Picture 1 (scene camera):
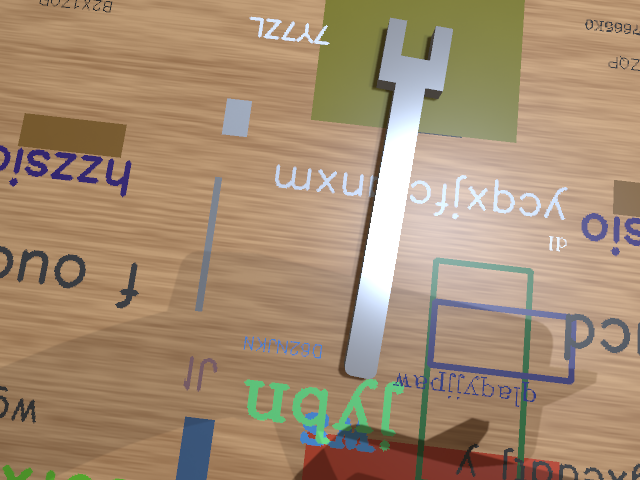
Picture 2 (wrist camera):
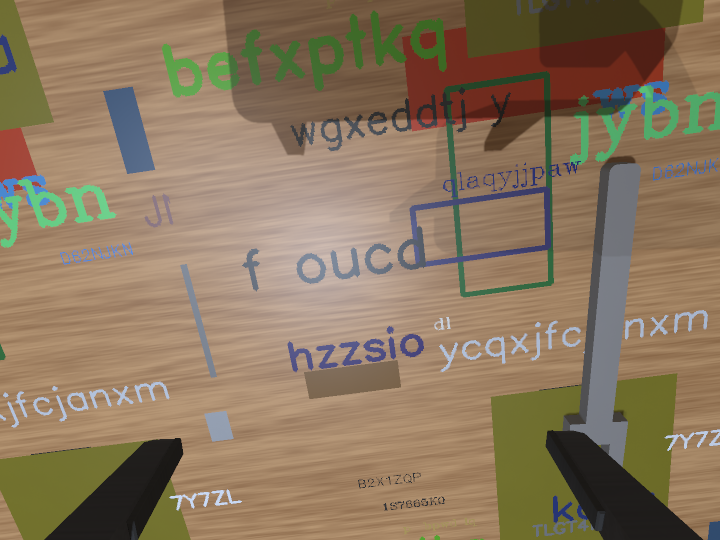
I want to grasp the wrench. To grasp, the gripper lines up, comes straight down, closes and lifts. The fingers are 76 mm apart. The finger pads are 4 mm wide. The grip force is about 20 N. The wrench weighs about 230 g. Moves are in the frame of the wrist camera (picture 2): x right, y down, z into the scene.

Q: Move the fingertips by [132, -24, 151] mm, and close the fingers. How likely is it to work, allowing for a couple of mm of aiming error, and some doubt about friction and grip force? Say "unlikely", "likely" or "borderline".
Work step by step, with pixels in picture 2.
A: Open fingertips: [536, 294] and [678, 291]
Their height above the table: 6 mm
Way in: clear.
The fingers overlap it by 3 mm from their tips.
Width at the pads: 14 mm
Once gripped, the pads press on it head-on.
Weight: about 230 g
Center of mass: [602, 345], 32 mm horizontally from the middle of where it's gripped
The pads can hold that.
Answer: likely

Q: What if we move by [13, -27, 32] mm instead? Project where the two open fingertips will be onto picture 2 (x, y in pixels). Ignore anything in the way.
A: [274, 306] and [547, 300]

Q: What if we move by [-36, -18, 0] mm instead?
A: [12, 359] and [375, 352]
